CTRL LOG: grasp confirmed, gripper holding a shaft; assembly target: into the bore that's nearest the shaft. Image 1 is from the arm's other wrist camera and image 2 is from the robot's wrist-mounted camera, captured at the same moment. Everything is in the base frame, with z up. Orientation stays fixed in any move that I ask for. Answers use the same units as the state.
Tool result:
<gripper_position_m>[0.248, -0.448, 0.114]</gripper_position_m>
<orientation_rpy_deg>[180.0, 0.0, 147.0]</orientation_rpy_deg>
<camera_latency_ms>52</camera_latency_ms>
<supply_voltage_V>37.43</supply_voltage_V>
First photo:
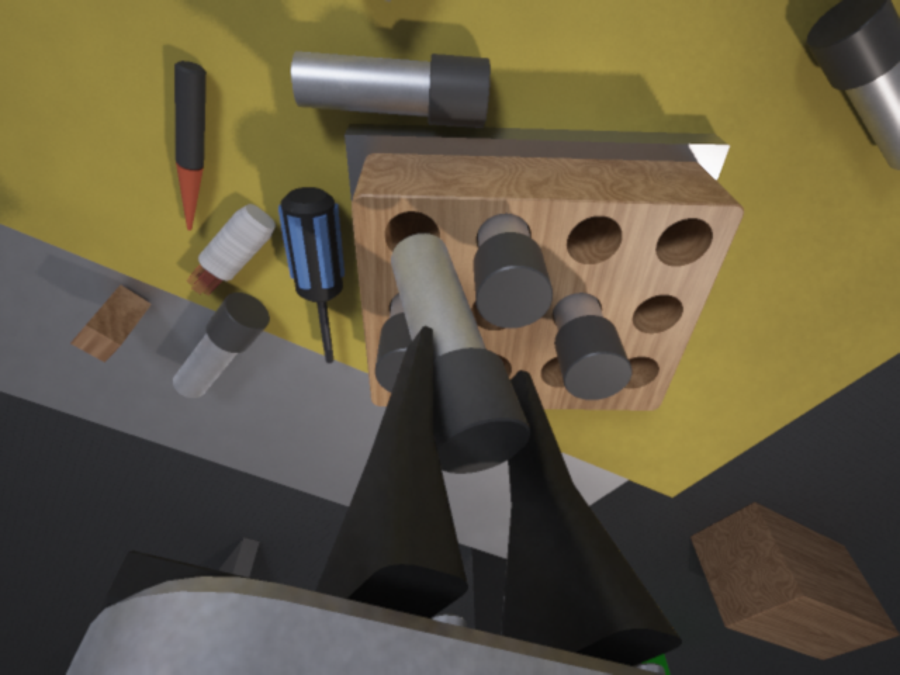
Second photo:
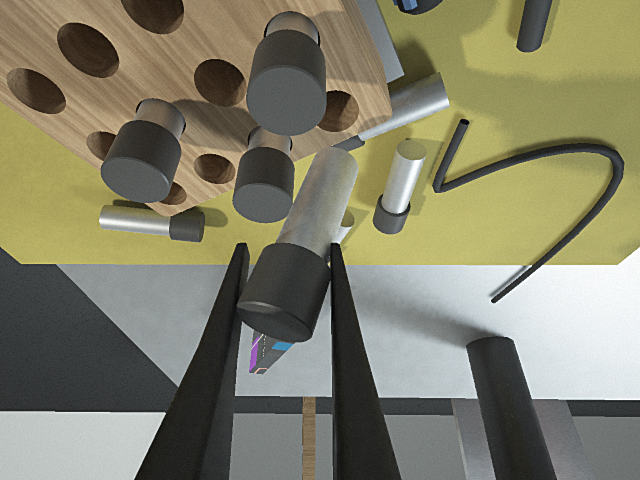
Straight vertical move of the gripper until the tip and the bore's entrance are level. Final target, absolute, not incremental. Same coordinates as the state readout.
[0.248, -0.448, 0.090]

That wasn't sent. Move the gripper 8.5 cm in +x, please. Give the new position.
[0.333, -0.448, 0.114]

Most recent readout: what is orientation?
[180.0, 0.0, 147.0]
